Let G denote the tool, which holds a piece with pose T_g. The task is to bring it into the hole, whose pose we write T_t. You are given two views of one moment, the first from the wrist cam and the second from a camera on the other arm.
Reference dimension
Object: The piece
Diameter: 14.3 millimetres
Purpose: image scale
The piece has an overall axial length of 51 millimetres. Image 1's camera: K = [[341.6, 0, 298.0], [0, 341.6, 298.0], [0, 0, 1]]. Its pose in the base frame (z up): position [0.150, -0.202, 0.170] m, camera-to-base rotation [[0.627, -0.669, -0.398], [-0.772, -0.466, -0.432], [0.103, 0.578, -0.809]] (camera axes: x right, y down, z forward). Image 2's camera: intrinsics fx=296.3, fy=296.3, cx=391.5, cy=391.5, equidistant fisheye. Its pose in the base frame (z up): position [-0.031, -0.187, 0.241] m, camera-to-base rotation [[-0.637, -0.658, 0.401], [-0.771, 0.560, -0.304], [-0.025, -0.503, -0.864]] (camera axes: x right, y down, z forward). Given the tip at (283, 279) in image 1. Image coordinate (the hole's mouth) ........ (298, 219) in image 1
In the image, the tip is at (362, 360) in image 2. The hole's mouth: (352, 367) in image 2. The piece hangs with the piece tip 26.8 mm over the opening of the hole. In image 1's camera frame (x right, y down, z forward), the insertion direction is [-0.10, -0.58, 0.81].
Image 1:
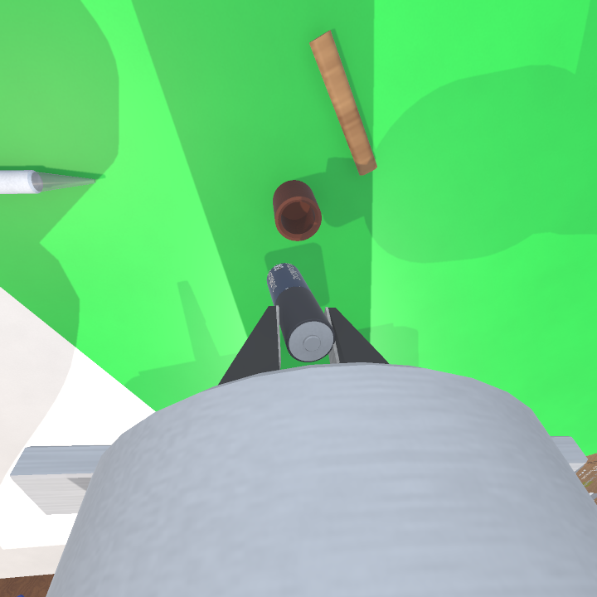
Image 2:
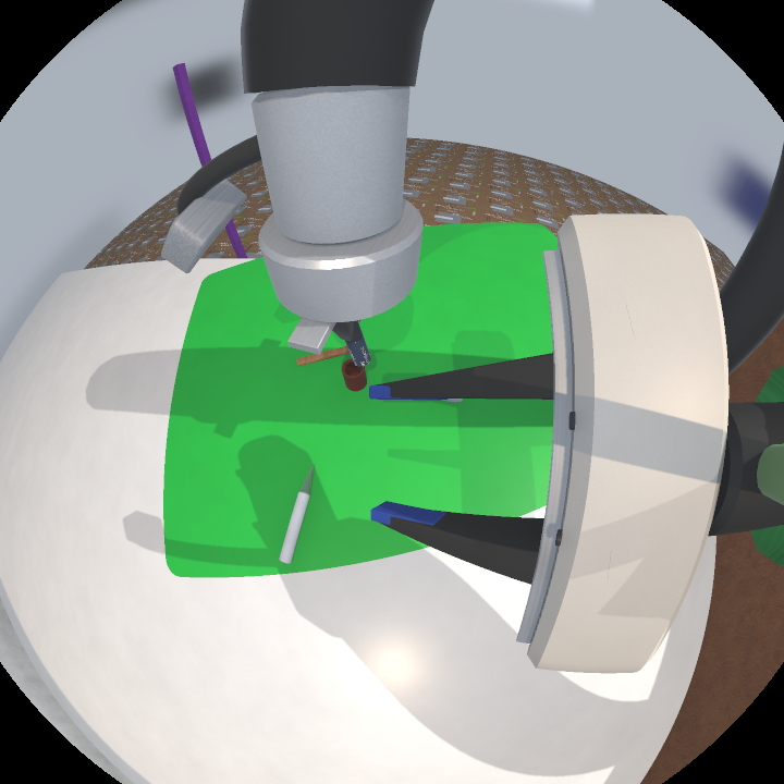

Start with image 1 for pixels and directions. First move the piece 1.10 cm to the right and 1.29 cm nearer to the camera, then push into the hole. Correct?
No. Swing the piece's tail end 7° to the left and 10° further from the camera, pivoting on its tip. Then make that move, and guide it straight in.
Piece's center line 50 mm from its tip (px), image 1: (311, 341)
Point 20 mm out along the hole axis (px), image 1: (303, 239)
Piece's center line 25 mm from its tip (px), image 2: (353, 337)
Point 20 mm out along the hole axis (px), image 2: (349, 354)
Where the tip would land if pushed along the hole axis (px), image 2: (365, 378)
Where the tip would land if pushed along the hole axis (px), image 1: (280, 249)
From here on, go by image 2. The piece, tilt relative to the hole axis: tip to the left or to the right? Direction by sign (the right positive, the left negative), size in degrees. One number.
8
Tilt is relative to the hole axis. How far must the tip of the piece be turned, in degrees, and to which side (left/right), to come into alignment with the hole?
8 degrees, left
